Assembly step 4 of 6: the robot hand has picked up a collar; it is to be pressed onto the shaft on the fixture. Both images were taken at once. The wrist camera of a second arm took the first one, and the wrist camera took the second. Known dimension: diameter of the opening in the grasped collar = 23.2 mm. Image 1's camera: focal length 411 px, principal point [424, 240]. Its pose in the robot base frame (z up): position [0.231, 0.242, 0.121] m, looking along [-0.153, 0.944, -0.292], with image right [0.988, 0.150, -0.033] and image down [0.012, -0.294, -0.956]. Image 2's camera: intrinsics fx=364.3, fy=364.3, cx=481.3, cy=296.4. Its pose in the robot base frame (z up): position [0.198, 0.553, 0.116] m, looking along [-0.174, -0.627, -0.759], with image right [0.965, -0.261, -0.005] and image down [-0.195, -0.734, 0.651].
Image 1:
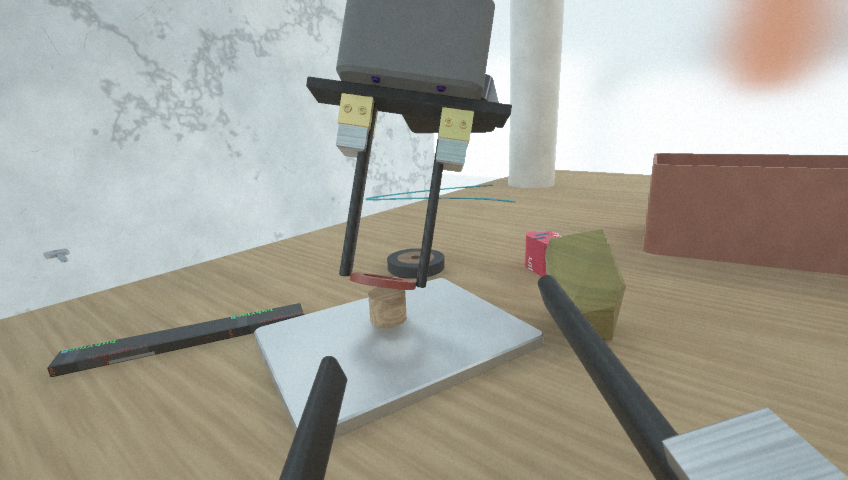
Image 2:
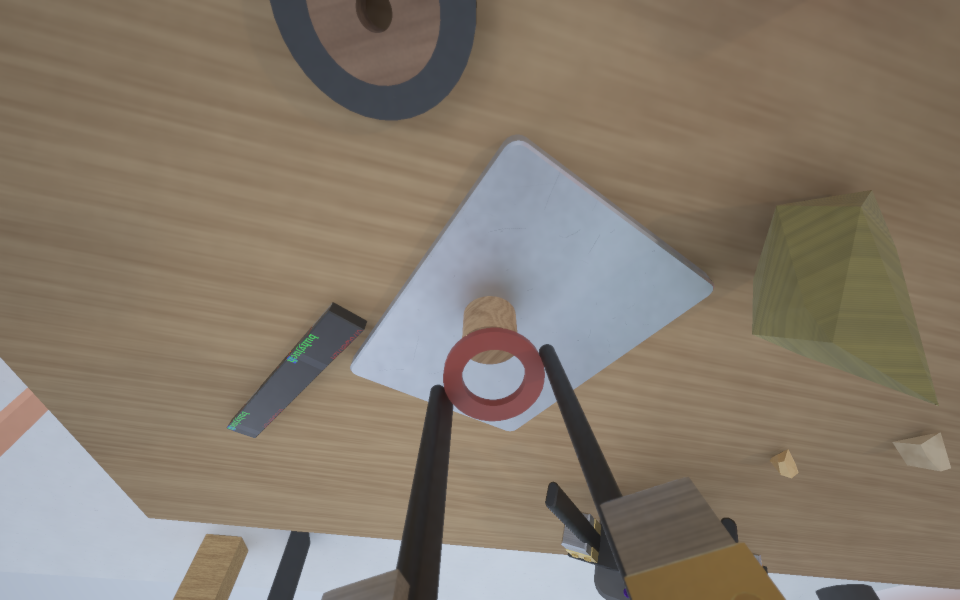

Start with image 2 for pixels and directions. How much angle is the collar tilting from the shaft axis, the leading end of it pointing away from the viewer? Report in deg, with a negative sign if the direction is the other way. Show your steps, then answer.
If it were straight, the collar would be seen about 52° from end-on
It's seen about 31° from end-on
Its tail end leans 52 - 31 = 21° toward the viewer, so its leading end points away from the viewer
=> 21
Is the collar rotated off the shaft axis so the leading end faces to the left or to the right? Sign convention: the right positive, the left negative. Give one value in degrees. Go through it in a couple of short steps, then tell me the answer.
Leading end at [493, 372]
10 mm back along its center line: [495, 387]
If it were straight, that would be at [493, 395]
The difference has a component of 1.2 px to the right
At about 2.88 px/mm, that's 1.2 / 2.88 = 0.4 mm
Its tail end leans asin(0.4 / 10) = 2° that way, so its leading end points to the left
=> -2
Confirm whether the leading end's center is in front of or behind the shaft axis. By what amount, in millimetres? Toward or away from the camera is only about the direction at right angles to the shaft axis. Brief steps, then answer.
Image 2: leading end at [493, 372], shaft at [490, 346]
Image 1: leading end at [382, 284], shaft at [386, 292]
Let g be the gap along the axis, d the offset away from image 2's camera, and s the offset to the right in image 2
s ≈ 1.0 mm
In image 2 it looks 9.7 mm out along the axis: 0.75 g + 0.66 d = 9.7
In image 1 it looks 4.7 mm out along the axis: 0.91 g - 0.36 d - 0.19 s = 4.7
Solving: g = 7.7 mm, d = 5.9 mm
=> 5.9 mm behind
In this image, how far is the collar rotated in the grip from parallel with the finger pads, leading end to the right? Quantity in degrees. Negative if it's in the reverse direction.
0
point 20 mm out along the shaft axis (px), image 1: [384, 260]
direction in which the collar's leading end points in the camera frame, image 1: [-0.14, 0.99, -0.04]
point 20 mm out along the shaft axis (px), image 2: [490, 391]
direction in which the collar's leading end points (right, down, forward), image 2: [-0.02, -0.32, 0.95]
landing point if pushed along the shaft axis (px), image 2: [493, 356]
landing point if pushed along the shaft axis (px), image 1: [383, 297]
